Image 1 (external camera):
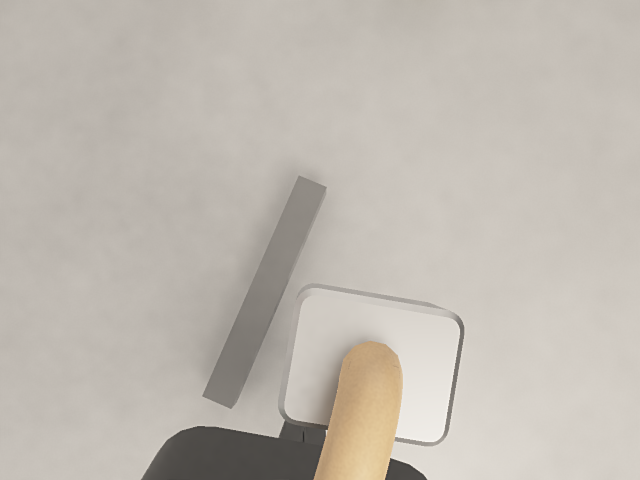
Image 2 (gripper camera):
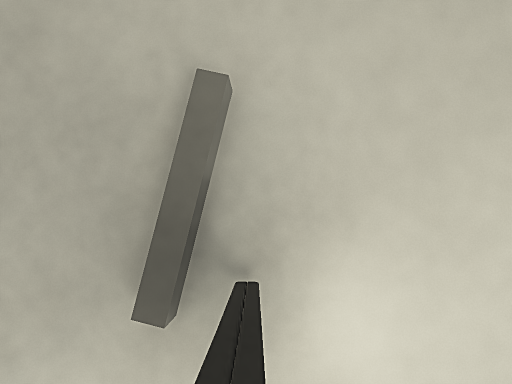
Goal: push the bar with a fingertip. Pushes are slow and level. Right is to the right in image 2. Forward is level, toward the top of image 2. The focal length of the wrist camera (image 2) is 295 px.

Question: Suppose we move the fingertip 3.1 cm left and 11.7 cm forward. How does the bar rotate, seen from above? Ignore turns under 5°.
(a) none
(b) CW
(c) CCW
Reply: c

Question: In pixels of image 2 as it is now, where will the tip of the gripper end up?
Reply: (194, 79)

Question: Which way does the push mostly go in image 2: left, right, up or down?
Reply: up

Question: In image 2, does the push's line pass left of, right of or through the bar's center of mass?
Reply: Right of it
